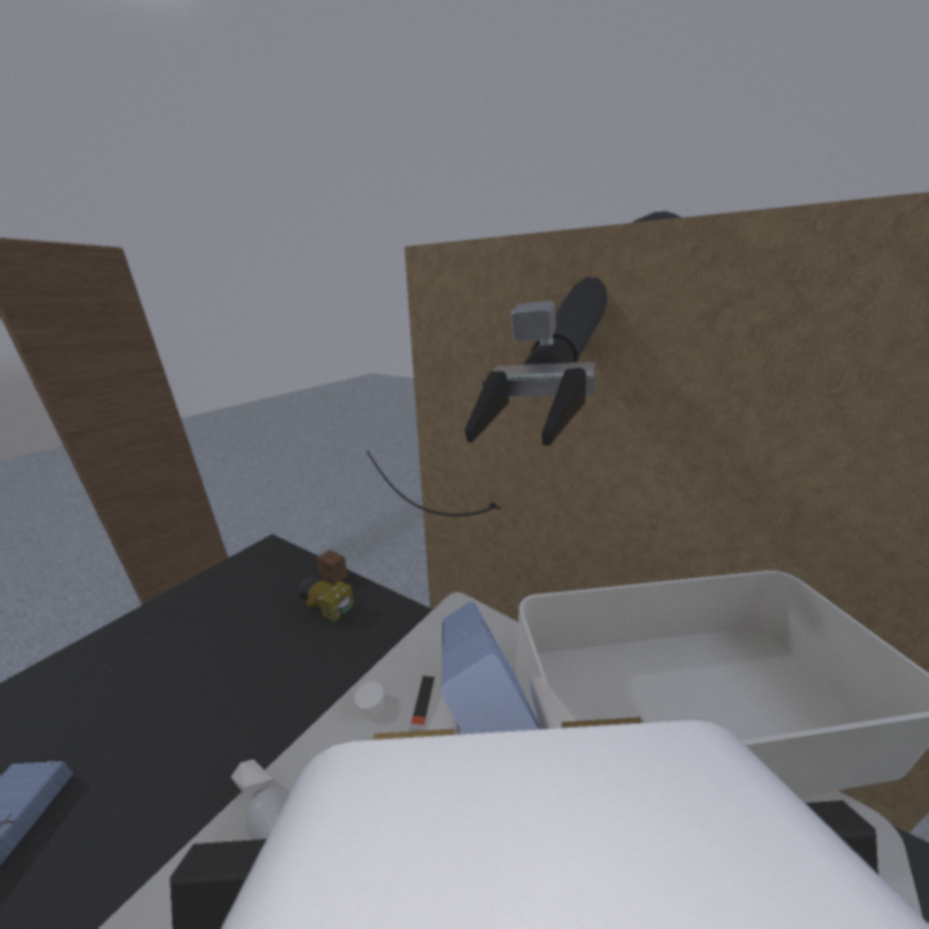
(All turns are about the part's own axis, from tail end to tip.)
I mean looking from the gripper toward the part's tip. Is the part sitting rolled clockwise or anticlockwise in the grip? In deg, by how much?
anticlockwise, 27°

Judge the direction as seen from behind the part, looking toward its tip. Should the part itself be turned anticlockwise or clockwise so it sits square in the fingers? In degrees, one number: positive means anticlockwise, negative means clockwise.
-27

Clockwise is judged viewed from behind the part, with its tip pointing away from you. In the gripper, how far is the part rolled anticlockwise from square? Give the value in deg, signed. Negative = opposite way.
27

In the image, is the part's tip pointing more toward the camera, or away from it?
away
